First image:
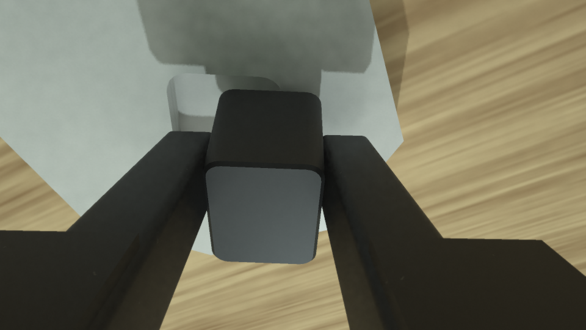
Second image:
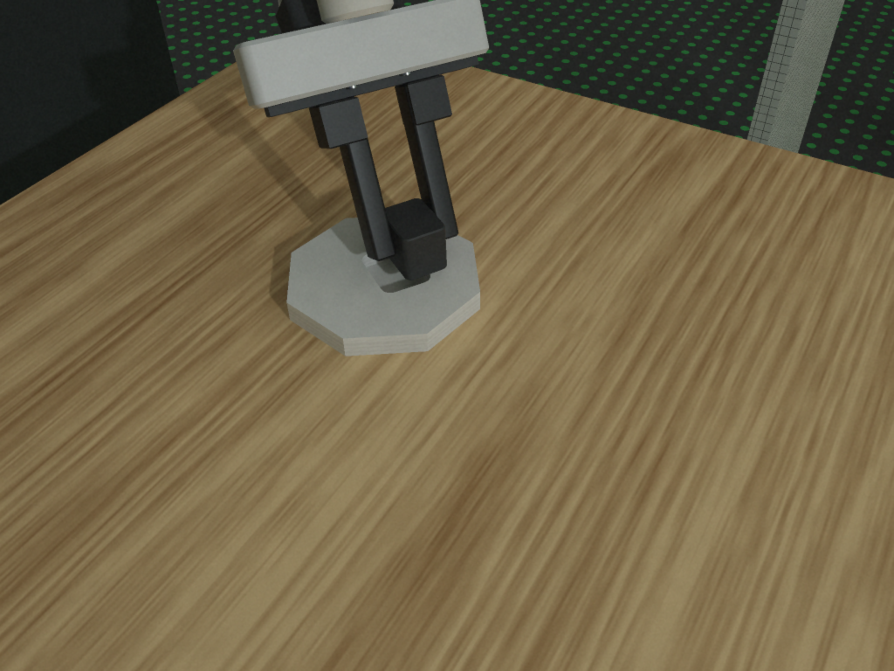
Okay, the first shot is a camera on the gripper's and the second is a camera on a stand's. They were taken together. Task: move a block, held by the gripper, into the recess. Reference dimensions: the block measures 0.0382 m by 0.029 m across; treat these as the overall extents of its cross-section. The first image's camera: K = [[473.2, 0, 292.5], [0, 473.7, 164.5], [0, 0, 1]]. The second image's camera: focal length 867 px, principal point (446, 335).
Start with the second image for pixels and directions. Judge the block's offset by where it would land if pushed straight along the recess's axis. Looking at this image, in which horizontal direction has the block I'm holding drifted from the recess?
To the right.
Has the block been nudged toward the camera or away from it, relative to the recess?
Away from it
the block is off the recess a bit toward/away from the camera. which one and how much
away, 4.8 mm
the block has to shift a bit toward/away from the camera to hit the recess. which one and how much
toward, 4.8 mm
